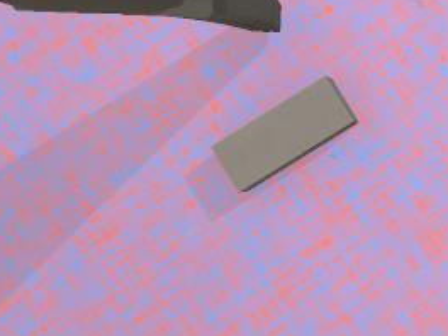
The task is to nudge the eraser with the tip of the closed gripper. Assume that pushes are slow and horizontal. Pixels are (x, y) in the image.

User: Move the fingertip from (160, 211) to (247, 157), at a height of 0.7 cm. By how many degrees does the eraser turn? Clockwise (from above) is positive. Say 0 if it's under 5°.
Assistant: 0
